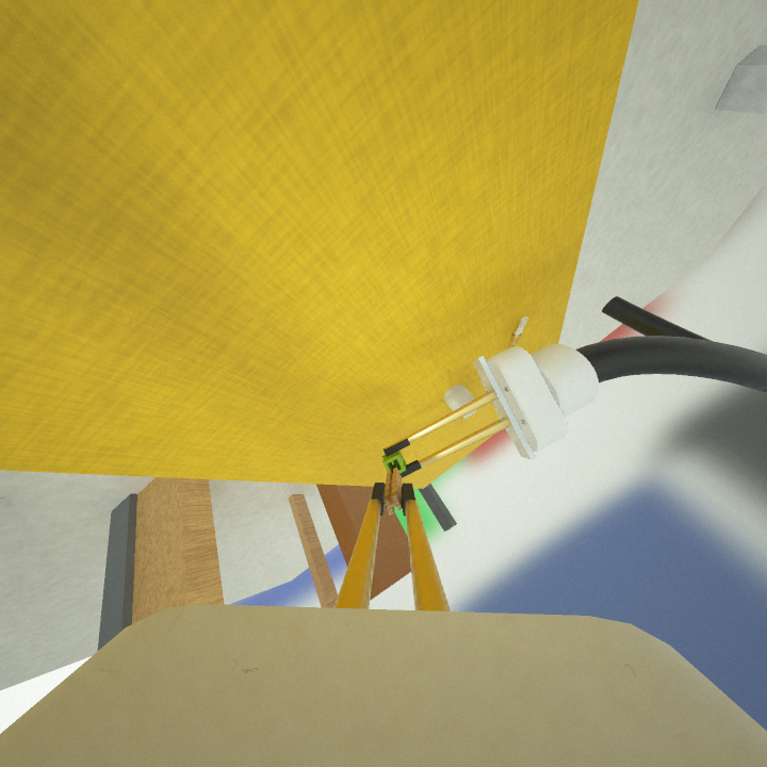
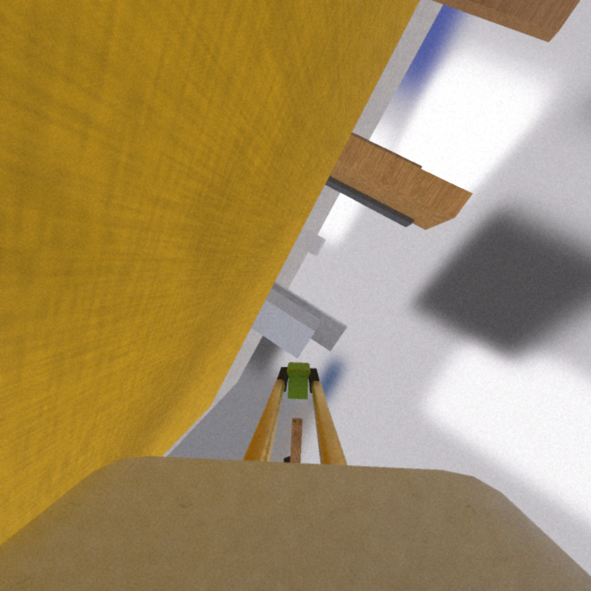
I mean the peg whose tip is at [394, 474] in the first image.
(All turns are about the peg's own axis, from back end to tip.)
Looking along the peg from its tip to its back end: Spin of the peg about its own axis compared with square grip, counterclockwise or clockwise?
Clockwise
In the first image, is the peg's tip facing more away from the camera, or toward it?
Away
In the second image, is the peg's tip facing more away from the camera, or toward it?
Toward
